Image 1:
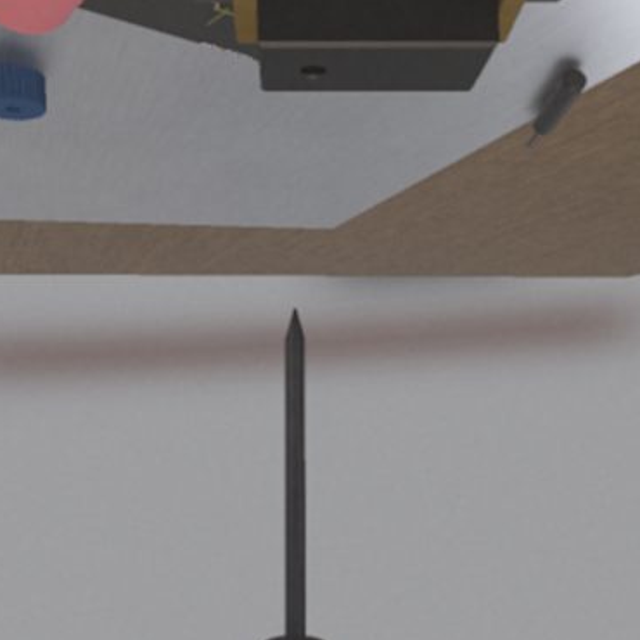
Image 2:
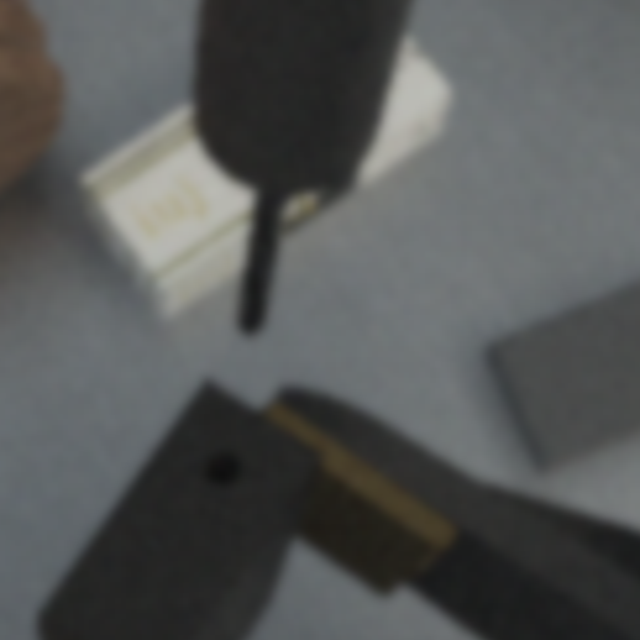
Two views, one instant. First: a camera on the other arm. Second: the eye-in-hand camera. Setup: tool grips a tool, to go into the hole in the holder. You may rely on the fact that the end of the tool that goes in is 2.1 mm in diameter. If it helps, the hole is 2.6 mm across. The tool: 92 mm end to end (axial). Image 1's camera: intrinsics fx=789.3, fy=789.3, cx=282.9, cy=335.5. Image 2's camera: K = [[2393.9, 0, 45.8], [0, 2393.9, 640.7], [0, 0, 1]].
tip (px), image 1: (295, 308)
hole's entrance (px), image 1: (312, 72)
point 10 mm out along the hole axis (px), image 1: (313, 165)
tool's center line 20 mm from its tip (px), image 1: (295, 506)
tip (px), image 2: (248, 335)
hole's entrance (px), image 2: (223, 467)
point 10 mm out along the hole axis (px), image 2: (231, 429)
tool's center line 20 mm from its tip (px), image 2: (267, 220)
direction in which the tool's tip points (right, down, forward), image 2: [0.02, 0.22, 0.97]
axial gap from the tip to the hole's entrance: 25 mm
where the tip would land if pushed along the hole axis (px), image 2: (225, 441)
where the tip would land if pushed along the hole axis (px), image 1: (294, 76)

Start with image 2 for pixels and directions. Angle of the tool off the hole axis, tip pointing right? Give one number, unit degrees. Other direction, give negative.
1
